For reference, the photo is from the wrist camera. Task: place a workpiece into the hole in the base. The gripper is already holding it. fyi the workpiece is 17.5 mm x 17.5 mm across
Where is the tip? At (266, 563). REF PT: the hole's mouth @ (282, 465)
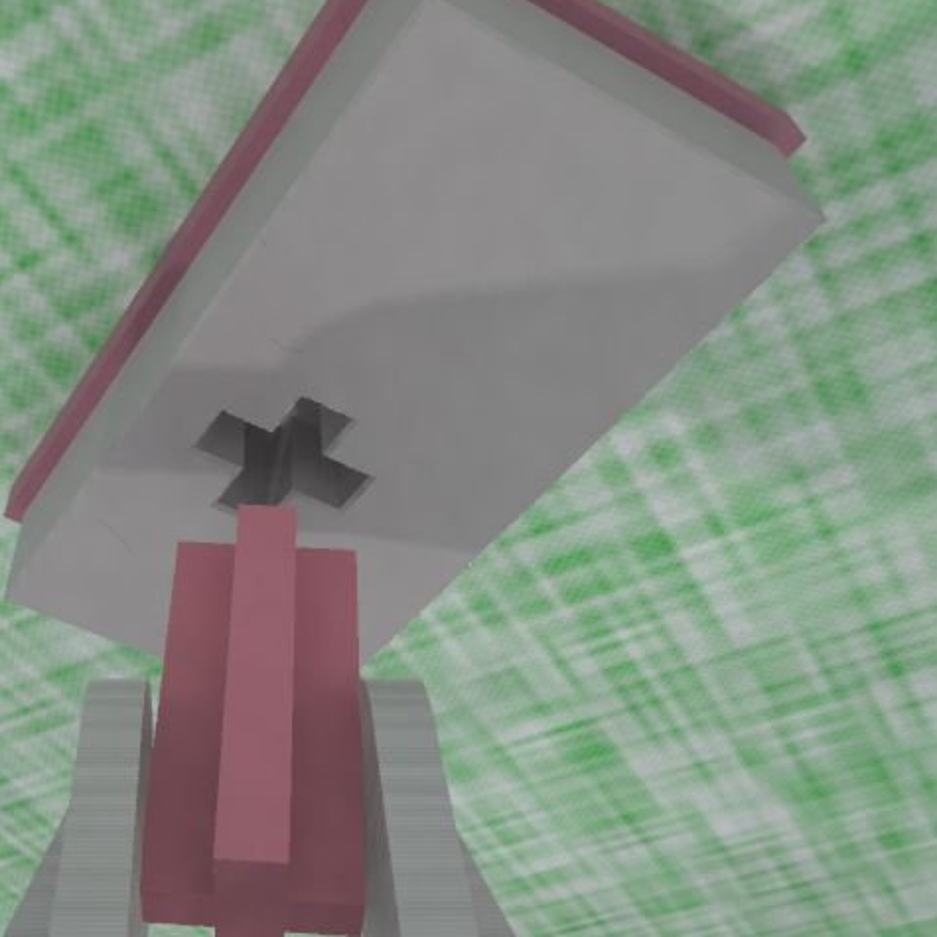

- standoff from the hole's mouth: 10.8 mm
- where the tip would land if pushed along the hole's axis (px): (267, 484)
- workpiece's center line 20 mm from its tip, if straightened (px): (263, 745)
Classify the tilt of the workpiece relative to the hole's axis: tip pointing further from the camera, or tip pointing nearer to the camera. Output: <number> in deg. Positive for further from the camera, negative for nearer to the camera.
-3
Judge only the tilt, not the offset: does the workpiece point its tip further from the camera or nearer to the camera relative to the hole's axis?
nearer
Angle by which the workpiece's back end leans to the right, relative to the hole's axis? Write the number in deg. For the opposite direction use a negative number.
-1
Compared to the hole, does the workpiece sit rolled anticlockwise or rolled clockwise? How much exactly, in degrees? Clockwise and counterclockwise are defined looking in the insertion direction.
anticlockwise, 29°
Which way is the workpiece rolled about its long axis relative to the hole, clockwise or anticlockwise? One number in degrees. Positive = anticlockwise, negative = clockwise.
+29
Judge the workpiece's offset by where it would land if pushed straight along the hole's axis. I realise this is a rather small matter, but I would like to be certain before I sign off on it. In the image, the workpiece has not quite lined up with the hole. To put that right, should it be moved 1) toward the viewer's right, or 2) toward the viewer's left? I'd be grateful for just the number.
1
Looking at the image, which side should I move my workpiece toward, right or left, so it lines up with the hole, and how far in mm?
Right, 1.6 mm
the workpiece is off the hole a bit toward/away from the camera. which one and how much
away, 3.0 mm
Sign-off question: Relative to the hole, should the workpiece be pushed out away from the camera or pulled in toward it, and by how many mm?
In toward the camera, 3.0 mm
